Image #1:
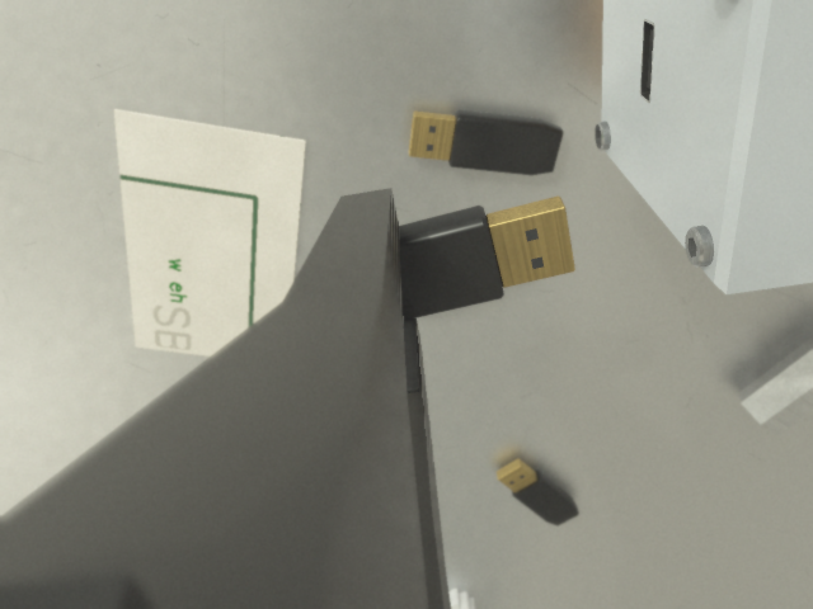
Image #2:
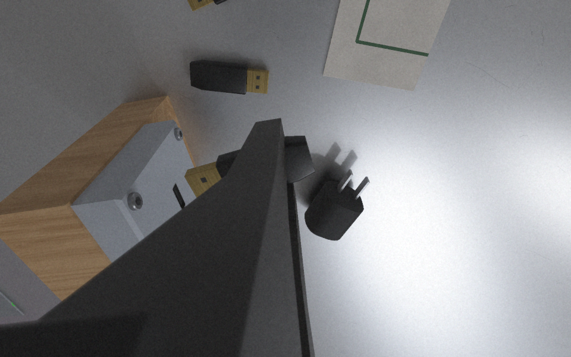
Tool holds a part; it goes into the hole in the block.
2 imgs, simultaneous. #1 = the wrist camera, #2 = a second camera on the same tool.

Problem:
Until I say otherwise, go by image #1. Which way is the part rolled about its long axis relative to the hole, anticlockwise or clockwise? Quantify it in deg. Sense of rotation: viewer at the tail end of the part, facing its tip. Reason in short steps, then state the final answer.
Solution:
Across its tip, its midline runs from (562, 200) to (573, 265)
Matched to the hole, that would run from (562, 200) to (573, 265)
So it's rolled about 0°
Answer: 0 deg
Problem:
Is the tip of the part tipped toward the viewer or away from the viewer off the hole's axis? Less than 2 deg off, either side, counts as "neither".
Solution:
Toward
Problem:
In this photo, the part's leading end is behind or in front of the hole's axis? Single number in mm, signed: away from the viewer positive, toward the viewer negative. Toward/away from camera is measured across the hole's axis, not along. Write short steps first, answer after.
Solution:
Image #1: tip at (568, 233), hole at (647, 61)
Image #2: tip at (193, 186), hole at (179, 197)
Let g be the gap along the axis, d the offset away from image #1's camera, and s the offset downward in image #1
s ≈ 25.4 mm
In image #1 it looks 12.6 mm out along the axis: 0.95 g + 0.32 d - 0.04 s = 12.6
In image #2 it looks -3.0 mm across the axis (down is positive): -0.83 d - 0.56 s = -3.0
Solving: g = 18.9 mm, d = -13.5 mm
Answer: -13.5
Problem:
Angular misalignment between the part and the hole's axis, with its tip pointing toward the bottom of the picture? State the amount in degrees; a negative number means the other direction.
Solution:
-6
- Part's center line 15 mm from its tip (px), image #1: (476, 256)
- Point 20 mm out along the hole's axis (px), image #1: (529, 82)
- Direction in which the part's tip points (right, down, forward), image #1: [0.96, -0.22, -0.18]
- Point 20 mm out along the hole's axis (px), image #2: (222, 190)
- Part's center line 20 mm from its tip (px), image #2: (246, 171)
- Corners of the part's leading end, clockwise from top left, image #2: (186, 169), (201, 195), (199, 203), (183, 176)
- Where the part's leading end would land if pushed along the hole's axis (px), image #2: (142, 193)
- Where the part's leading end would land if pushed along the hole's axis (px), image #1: (688, 215)
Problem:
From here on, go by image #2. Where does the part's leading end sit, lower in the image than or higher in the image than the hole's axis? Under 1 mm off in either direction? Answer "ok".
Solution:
Higher
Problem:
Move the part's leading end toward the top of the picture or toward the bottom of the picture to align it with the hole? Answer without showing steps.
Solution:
Down
